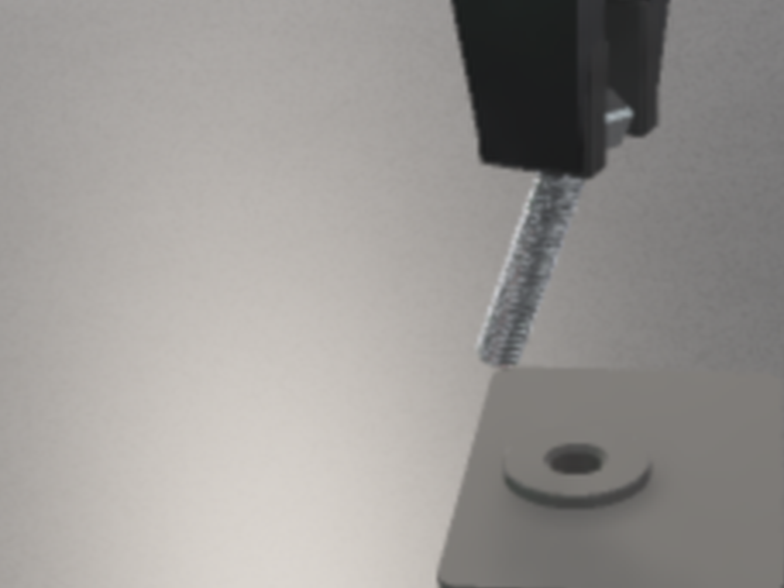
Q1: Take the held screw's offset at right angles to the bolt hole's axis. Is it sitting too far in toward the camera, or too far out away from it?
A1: Too far out away from it
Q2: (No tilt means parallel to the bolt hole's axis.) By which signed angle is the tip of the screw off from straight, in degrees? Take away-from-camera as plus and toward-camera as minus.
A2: +4°
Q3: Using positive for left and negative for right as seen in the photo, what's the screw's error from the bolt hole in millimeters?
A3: +12.8 mm
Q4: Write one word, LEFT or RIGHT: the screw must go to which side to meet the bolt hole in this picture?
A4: RIGHT
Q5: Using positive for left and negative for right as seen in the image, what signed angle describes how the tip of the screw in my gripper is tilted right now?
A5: 19°
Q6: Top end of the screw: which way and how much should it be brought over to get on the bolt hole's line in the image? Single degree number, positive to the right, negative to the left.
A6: -19°
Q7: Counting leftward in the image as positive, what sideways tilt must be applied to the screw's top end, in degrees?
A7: 19°
